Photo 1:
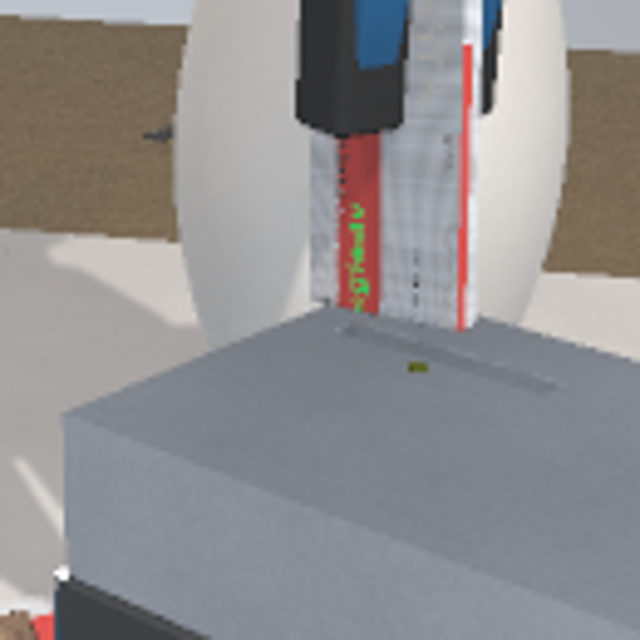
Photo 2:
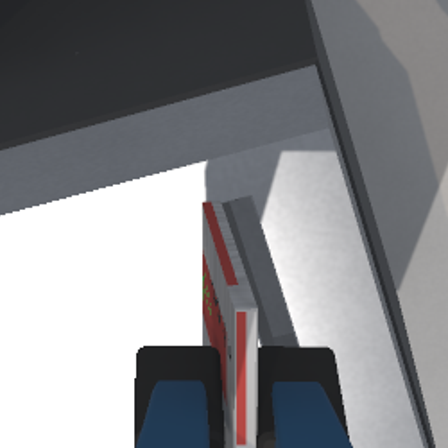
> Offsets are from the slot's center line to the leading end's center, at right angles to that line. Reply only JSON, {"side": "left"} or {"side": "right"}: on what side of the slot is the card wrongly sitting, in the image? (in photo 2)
{"side": "left"}
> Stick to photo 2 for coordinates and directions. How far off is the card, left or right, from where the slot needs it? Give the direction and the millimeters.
6 mm left
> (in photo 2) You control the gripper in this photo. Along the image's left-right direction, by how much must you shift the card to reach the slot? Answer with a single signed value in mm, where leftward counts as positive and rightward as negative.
-6 mm
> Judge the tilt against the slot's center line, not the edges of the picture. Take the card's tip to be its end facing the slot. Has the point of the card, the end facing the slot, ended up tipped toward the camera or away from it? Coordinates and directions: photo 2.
Away from it
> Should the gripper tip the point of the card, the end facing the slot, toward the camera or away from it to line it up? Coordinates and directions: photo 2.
Toward the camera
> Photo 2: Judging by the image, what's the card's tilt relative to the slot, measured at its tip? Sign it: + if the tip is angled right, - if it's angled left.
-4.9°
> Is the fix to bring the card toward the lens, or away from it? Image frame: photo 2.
Away from the lens, 3 mm.
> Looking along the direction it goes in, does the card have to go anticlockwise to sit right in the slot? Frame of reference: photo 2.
Yes
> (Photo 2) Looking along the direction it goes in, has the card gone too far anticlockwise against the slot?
No
